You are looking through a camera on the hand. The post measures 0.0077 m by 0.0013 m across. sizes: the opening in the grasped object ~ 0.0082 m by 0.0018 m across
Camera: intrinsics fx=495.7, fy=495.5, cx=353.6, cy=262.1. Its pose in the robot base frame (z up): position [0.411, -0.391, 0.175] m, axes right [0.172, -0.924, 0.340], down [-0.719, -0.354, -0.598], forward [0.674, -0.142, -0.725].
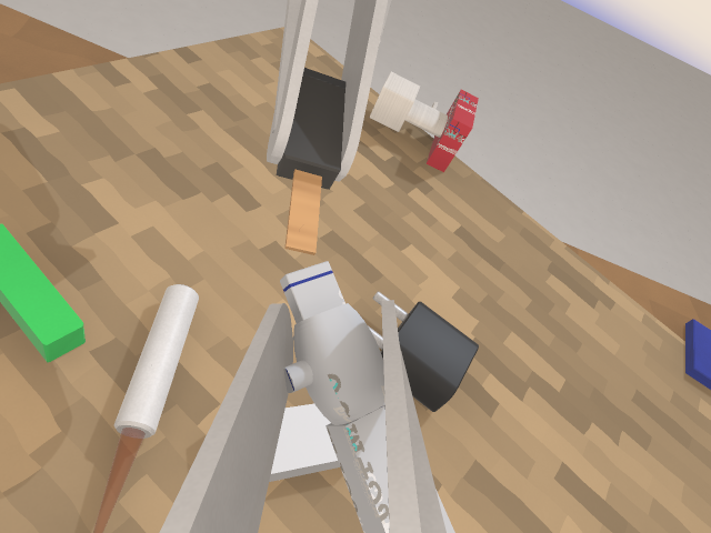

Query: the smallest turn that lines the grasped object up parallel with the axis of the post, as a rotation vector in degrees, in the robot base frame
[3, 12, -30]

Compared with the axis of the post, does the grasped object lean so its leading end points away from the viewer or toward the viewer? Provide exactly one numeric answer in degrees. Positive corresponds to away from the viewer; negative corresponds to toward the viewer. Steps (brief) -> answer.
If it were straight, the grasped object would be seen about 62° from end-on
It's seen about 81° from end-on
Its tail end leans 81 - 62 = 19° away from the viewer, so its leading end points toward the viewer
Answer: -19

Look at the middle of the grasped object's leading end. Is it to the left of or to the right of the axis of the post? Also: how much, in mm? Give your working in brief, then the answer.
Leading end at (303, 270), post at (300, 250)
Gap along the axis ≈ 5.0 mm
Pushed straight on, it lands at (305, 252)
Its miss has a component of 5.2 px to the right
Scale that way ≈ 4.01 px/mm
Offset = 5.2 / 4.01 = 1.3 mm
Answer: 1.3 mm right

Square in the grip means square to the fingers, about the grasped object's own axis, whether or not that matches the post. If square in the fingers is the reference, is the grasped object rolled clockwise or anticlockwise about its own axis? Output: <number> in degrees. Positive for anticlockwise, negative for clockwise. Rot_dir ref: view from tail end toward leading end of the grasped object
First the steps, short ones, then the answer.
Across its leading end, its midline runs from (281, 277) to (324, 263)
Square in the fingers, that would run from (281, 279) to (326, 261)
So it's rolled about 29° clockwise
Answer: -29

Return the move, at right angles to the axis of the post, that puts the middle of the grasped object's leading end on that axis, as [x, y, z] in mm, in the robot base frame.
[-0.4, 1.4, 0.4]

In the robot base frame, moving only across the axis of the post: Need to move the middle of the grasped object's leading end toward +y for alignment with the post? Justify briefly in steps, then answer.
Move to the right ≈ -1.3 mm, along [0.17, -0.96, 0.20]
Move away from the viewer ≈ -0.7 mm, along [0.21, -0.17, -0.96]
y: -1.3 × -0.96 + -0.7 × -0.17 = 1.4 mm
Answer: yes

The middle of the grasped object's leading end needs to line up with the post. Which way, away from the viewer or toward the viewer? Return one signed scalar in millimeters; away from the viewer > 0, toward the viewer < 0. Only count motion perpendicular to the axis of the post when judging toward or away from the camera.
-0.7

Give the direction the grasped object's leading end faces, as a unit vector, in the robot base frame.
[0.68, 0.66, 0.33]

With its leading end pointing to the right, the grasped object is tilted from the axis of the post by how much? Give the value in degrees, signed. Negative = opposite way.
-27

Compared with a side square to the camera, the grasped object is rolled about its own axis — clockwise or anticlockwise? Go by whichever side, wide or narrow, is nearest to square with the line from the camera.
clockwise
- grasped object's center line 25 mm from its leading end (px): (341, 365)
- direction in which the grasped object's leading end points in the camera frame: [-0.38, -0.92, 0.12]
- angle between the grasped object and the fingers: 62°
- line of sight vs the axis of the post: 59°
